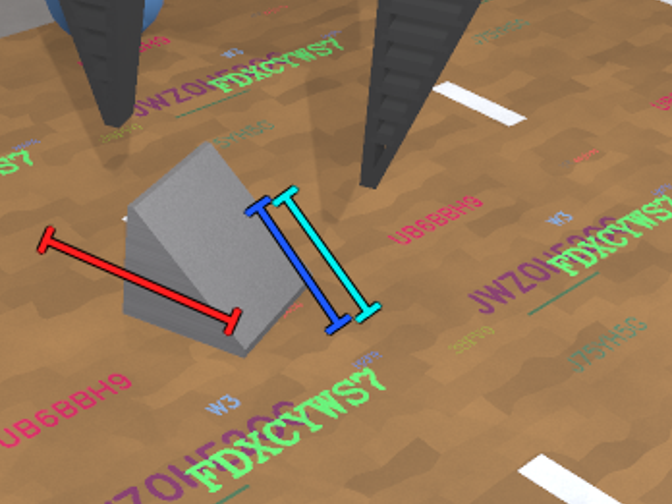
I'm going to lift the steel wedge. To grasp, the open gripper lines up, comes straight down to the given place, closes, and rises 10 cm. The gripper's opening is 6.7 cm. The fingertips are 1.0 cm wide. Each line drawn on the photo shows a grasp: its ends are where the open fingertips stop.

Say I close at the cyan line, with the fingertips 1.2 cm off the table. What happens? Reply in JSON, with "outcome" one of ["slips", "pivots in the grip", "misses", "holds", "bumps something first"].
{"outcome": "misses"}
